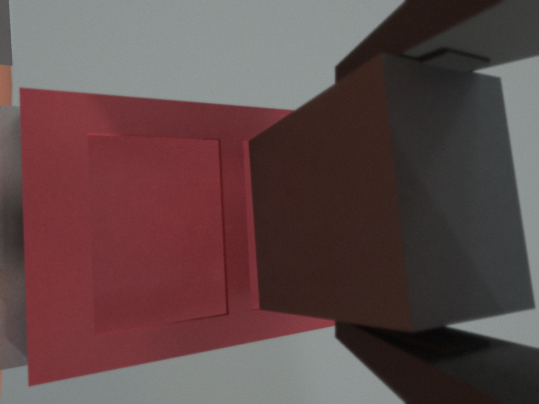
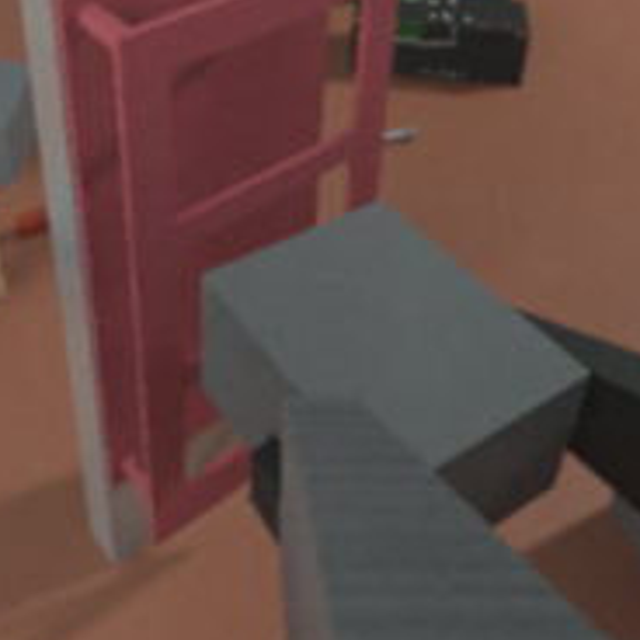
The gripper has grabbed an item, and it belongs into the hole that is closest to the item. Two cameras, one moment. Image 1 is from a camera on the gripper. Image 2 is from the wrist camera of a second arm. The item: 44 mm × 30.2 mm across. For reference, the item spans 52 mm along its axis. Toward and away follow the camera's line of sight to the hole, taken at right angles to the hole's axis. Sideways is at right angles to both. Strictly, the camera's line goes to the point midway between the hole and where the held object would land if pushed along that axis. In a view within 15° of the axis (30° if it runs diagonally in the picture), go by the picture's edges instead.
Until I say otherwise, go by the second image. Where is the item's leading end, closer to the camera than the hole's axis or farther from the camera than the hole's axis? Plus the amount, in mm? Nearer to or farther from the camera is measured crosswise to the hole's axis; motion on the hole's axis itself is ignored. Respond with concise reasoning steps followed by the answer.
The second image: leading end at x=291, y=290, hole at x=270, y=262
The first image: leading end at x=303, y=222, hole at x=298, y=221
Let g be the gap along the axis, d the offset away from the second image's camera, and s the offset downward in the second image
s ≈ 1.6 mm
In the second image it looks 7.0 mm out along the axis: 0.84 g + 0.54 d = 7.0
In the first image it looks 1.2 mm out along the axis: 0.52 g - 0.69 d - 0.5 s = 1.2
Solving: g = 6.9 mm, d = 2.3 mm
Answer: 2.3 mm farther

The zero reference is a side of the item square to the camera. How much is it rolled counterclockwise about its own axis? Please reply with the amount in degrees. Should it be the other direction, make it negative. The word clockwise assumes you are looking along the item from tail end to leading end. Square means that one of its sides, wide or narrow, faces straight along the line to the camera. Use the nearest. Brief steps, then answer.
Across its leading end, its midline runs from x=201, y=331 to x=373, y=253
Square to the camera, that would run from x=215, y=366 to x=366, y=216
So it's rolled about 33° clockwise
Answer: -33

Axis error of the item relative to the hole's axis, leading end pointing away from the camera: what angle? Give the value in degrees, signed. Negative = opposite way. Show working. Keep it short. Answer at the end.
Leading end at x=291, y=290
50 mm back along its center line: x=471, y=481
If it were straight, that would be at x=492, y=465
The difference has a component of 5.1 px closer to the camera
At about 1.96 px/mm, that's 5.1 / 1.96 = 2.6 mm
Its tail end leans asin(2.6 / 50) = 3° that way, so its leading end points farther from the camera
Answer: 3

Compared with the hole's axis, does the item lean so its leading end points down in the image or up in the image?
Up

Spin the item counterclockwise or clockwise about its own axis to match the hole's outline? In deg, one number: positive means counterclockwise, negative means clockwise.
2

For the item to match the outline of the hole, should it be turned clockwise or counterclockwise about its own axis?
Counterclockwise
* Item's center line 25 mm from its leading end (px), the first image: x=361, y=209
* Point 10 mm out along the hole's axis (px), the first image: x=318, y=221
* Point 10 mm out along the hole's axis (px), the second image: x=302, y=289
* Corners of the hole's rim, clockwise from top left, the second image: x=177, y=250, x=355, y=157, x=346, y=271, x=182, y=370
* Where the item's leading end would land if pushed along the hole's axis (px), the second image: x=270, y=271
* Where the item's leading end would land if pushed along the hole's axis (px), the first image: x=290, y=222
